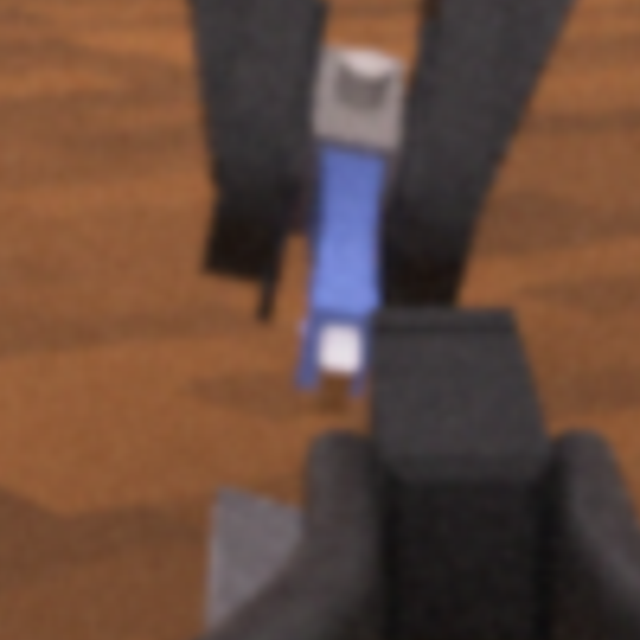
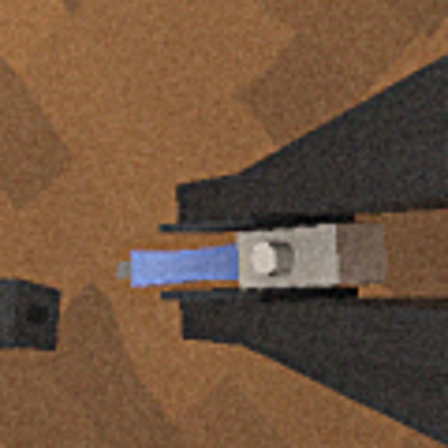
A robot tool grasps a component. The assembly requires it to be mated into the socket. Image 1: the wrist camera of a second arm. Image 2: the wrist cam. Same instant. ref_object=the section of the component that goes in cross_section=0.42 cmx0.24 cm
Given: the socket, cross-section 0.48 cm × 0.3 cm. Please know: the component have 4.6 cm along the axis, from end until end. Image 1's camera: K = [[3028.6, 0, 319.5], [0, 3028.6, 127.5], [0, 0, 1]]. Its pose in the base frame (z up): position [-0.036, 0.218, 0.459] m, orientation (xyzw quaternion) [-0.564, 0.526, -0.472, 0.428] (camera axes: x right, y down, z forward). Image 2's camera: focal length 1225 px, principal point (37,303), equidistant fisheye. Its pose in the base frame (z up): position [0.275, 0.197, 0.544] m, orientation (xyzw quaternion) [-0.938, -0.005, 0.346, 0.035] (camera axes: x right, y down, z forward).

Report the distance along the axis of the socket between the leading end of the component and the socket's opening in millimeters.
13.4 mm

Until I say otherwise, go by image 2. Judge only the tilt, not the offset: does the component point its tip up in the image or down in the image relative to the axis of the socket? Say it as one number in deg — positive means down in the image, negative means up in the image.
1

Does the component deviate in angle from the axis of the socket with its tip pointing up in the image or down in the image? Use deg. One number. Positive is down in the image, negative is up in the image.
1

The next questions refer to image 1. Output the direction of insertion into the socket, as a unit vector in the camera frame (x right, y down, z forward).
[0.00, 0.17, -0.99]

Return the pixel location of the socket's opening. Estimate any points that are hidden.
(440,387)

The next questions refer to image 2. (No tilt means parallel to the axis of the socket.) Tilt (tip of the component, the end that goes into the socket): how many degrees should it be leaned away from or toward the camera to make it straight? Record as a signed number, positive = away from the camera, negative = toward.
-18°

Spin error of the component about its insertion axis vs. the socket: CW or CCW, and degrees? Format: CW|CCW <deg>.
CCW 11

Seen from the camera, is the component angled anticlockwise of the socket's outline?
Yes

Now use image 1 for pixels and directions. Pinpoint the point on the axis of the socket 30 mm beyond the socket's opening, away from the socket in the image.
(424,288)

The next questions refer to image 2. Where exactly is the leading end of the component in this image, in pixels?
(128,270)

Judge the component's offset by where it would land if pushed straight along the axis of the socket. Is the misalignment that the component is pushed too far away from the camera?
Yes

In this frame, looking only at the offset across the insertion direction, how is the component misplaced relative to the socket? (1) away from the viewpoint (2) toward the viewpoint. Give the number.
1

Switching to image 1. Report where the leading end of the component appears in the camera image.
(333,392)

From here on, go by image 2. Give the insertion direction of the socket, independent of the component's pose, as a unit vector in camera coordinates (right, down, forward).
[-0.78, 0.01, 0.63]

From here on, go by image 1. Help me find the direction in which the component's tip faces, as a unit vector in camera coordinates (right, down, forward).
[-0.04, 0.46, -0.89]

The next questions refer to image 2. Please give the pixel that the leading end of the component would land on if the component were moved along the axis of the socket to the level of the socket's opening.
(57,273)

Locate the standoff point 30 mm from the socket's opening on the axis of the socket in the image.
(210,312)

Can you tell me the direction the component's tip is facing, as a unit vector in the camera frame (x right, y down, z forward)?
[-0.54, 0.02, 0.84]

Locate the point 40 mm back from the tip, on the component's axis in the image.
(327,255)

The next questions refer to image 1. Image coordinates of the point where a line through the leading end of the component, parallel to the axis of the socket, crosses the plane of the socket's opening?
(334,443)

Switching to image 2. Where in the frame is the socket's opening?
(37,314)
